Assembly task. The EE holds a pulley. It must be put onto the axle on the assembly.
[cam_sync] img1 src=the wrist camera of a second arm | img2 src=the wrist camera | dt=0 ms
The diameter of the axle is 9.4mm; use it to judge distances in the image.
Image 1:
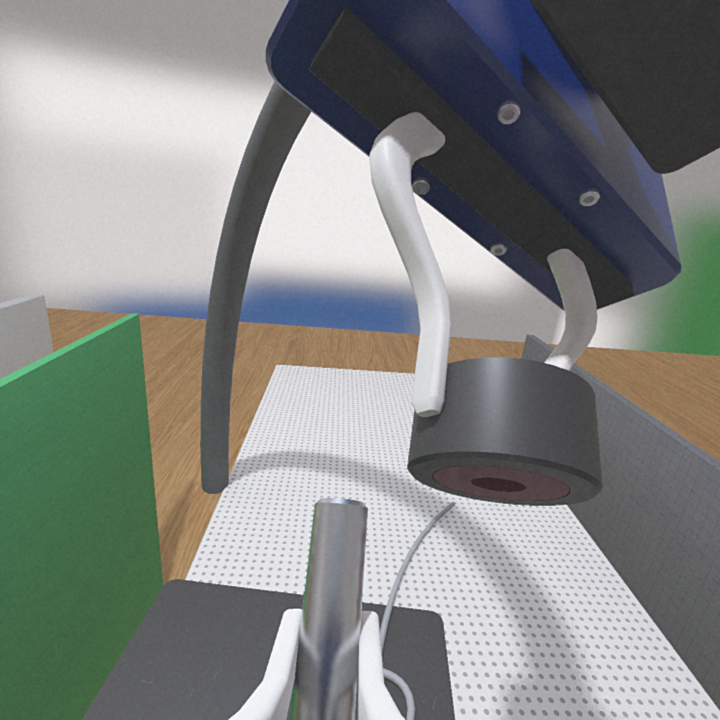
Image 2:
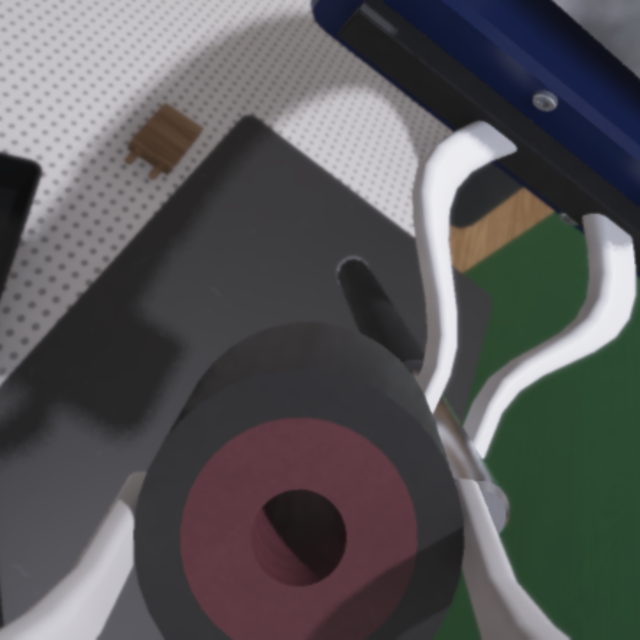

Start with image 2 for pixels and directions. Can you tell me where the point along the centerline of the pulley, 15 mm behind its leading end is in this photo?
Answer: (300, 520)

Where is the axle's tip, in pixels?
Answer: (480, 516)

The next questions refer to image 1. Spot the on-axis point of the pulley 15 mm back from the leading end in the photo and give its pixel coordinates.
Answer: (500, 410)

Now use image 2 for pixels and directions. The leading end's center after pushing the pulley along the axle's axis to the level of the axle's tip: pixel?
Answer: (305, 430)

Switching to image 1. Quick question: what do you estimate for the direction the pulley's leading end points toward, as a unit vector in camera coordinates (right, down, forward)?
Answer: [-0.17, 0.87, -0.45]

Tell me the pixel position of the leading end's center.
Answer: (498, 484)

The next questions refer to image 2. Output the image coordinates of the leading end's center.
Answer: (307, 451)

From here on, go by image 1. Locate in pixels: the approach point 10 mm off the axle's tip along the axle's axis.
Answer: (347, 444)

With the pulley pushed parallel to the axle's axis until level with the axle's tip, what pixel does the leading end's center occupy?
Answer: (499, 516)

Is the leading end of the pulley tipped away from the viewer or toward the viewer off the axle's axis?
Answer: Toward

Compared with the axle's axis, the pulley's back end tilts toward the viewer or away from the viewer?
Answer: Away

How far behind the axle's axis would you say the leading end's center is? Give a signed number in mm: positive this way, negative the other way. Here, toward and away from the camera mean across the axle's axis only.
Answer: 8.3

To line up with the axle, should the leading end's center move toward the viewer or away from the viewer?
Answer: Toward

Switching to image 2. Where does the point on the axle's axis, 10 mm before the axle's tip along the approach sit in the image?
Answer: (506, 565)

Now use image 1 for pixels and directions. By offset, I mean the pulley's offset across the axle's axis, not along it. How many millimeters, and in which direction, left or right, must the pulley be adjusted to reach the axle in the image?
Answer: 27.9 mm, left

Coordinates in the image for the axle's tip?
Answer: (341, 501)

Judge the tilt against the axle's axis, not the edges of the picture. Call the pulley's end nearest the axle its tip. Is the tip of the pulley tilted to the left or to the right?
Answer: The tip is tilted to the left.

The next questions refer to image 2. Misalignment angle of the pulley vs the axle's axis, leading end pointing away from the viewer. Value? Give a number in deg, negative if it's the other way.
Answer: 3

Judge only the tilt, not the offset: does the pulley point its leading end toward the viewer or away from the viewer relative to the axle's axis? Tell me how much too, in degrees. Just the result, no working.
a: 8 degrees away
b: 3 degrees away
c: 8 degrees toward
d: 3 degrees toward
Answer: b

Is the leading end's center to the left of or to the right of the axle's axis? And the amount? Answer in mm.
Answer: Left, 19.7 mm
